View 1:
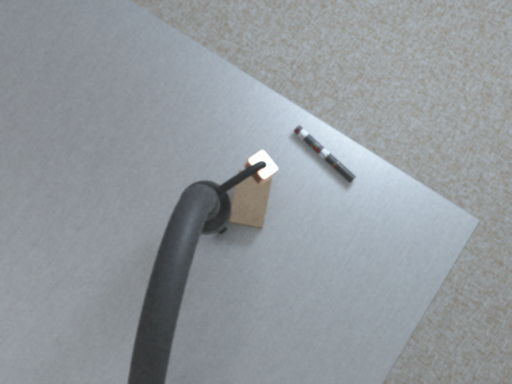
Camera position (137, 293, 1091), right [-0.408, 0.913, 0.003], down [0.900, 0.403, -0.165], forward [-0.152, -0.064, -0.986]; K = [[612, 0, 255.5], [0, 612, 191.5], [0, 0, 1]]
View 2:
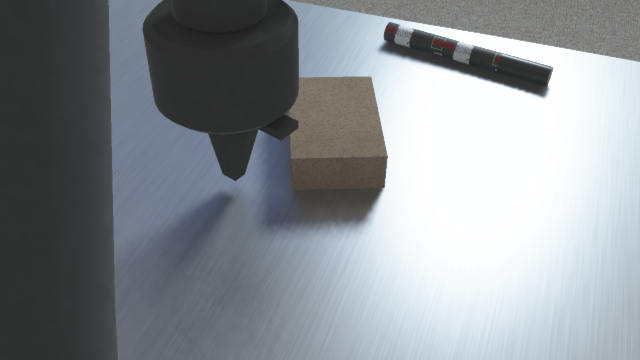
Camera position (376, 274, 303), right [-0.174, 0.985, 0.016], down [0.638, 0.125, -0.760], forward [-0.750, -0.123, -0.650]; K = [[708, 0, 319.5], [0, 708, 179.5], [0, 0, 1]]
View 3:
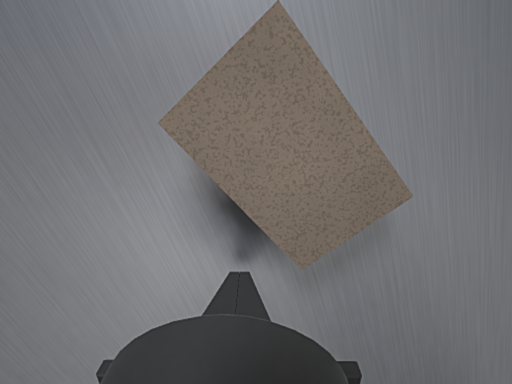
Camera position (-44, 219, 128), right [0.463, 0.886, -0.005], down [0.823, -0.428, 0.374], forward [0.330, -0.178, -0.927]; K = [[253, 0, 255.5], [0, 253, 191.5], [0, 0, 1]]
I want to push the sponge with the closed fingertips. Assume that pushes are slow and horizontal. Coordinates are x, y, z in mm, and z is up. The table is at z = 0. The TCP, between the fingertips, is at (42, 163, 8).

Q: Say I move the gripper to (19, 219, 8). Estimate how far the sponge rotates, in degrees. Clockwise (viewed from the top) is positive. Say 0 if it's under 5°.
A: -25

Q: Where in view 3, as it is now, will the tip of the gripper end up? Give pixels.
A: (312, 205)
